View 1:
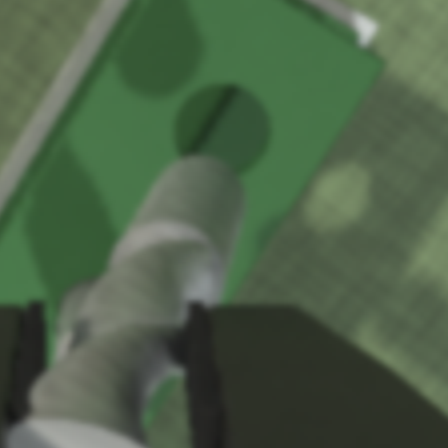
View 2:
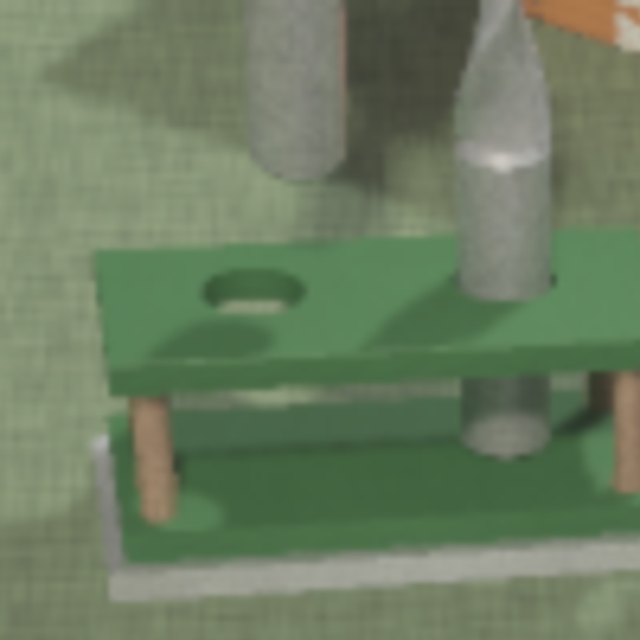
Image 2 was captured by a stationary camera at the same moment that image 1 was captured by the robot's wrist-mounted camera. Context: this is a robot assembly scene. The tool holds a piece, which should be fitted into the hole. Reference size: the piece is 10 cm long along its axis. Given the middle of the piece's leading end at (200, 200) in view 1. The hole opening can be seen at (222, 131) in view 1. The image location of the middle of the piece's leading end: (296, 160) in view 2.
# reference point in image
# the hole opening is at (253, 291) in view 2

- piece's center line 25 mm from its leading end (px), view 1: (182, 240)
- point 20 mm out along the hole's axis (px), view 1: (231, 164)
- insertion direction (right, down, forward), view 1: [0.00, -0.26, 0.96]
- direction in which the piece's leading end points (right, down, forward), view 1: [0.14, -0.20, 0.97]
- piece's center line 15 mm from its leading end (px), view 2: (295, 58)
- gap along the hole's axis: 18.6 mm
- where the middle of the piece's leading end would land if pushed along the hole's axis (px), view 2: (303, 291)
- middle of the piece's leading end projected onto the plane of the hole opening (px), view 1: (193, 167)
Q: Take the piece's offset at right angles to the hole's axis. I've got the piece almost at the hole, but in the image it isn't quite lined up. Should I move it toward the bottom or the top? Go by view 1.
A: top
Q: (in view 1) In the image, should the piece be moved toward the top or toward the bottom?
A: Top
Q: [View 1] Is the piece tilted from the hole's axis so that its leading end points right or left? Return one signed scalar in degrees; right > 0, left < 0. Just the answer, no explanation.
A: 8
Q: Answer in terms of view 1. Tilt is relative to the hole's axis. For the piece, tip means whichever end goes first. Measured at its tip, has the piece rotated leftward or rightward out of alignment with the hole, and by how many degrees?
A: Rightward, 8°
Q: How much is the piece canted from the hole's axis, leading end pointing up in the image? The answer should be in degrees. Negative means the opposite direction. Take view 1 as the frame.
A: -4
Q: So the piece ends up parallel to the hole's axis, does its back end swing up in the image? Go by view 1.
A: no
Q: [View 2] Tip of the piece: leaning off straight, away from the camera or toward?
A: Away
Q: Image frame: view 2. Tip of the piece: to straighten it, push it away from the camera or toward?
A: Toward
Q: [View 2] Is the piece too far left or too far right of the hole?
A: right
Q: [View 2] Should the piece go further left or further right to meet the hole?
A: left
